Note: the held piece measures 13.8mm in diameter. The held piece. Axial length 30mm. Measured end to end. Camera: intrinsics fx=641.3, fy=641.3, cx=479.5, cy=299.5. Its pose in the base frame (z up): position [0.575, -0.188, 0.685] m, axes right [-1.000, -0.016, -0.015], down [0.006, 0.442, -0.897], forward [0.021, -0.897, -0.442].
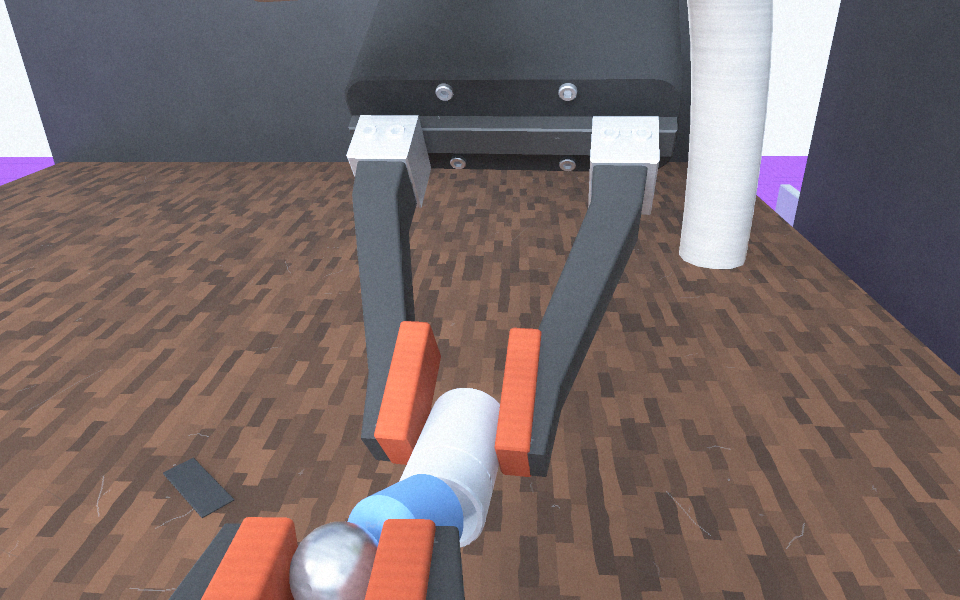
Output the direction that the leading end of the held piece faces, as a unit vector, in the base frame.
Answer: [-0.41, -0.82, -0.40]

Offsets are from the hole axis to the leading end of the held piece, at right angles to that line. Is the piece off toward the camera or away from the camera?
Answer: toward the camera

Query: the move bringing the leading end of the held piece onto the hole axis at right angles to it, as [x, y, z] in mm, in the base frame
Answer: [1.3, 0.3, -9.3]

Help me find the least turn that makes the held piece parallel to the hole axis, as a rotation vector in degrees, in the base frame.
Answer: [-21, 2, 16]

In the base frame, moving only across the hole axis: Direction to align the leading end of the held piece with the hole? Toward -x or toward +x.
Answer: +x

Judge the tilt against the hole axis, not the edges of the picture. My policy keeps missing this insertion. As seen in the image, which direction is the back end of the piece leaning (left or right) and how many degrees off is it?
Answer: Left, 21 degrees

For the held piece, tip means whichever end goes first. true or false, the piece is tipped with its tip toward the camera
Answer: false

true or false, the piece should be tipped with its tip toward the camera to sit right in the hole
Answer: true

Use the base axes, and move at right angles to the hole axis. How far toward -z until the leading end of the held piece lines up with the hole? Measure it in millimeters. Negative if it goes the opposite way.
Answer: 9.3

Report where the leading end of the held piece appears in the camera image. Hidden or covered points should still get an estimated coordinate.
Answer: (427, 514)

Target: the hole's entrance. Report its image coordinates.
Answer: (437, 513)

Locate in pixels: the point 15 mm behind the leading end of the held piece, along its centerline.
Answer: (375, 547)

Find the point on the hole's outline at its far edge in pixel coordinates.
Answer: (427, 542)

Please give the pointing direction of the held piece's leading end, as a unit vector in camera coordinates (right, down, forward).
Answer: [0.43, -0.01, 0.90]

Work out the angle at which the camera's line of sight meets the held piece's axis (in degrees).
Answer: 35

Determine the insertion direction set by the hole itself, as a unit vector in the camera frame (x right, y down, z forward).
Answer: [0.18, -0.39, 0.90]

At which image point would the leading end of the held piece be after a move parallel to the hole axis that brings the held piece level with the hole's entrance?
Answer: (442, 474)
